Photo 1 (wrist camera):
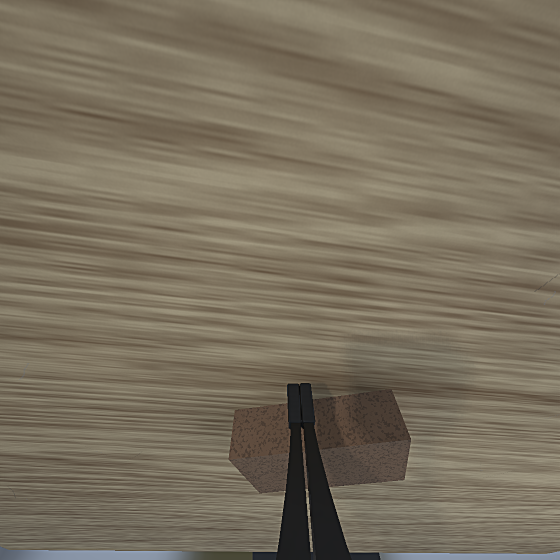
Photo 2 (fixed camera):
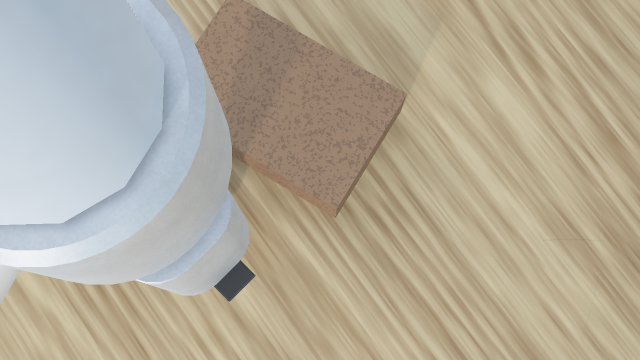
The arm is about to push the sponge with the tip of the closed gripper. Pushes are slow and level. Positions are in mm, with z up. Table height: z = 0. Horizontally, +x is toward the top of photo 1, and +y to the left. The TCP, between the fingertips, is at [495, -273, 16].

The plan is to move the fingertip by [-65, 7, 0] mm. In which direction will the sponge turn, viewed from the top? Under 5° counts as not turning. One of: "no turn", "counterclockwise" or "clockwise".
counterclockwise
